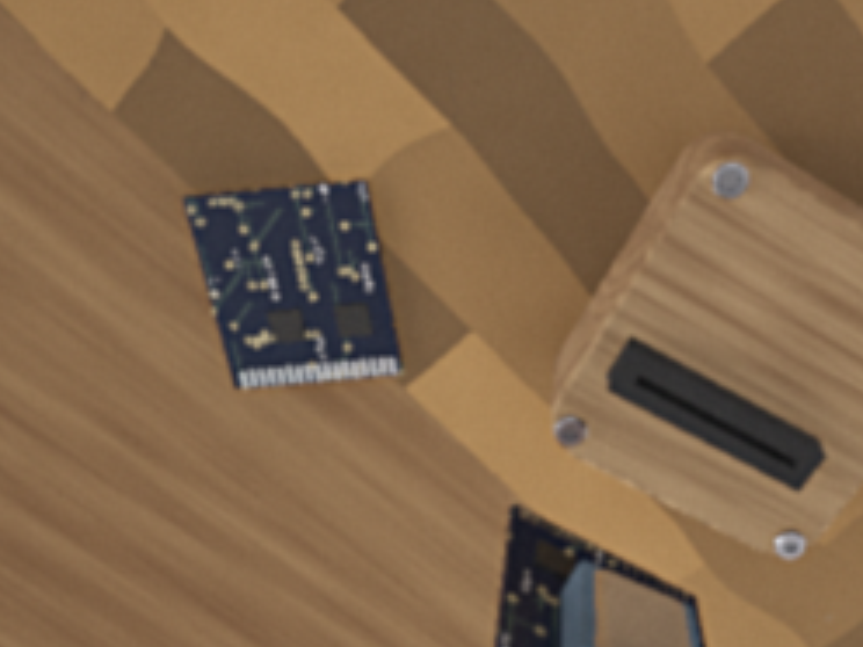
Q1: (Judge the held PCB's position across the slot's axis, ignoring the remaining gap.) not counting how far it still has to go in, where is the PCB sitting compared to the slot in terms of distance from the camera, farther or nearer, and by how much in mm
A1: farther, 6.3 mm
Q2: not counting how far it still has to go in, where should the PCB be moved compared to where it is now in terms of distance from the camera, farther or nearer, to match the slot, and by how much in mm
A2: nearer, 6.3 mm
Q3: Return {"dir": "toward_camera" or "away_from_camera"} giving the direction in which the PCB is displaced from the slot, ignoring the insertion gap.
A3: {"dir": "away_from_camera"}
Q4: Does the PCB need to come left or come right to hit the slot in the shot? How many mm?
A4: Right, 23.7 mm
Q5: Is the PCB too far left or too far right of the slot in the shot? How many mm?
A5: Left, 23.7 mm
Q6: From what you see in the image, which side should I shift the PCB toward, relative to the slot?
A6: The right
